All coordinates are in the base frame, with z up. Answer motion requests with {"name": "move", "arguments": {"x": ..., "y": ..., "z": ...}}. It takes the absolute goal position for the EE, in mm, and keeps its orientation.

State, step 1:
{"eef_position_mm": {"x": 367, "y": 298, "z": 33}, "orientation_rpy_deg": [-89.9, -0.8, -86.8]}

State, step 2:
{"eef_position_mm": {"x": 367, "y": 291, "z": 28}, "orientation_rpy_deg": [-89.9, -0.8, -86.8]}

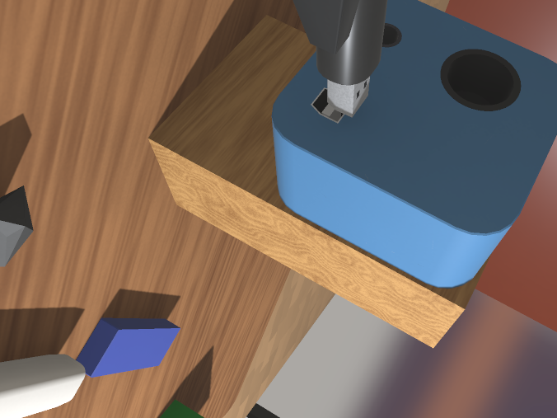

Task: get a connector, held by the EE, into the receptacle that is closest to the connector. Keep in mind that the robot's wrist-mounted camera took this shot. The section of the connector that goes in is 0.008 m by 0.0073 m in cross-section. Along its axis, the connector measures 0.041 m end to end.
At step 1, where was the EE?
{"x": 367, "y": 298, "z": 33}
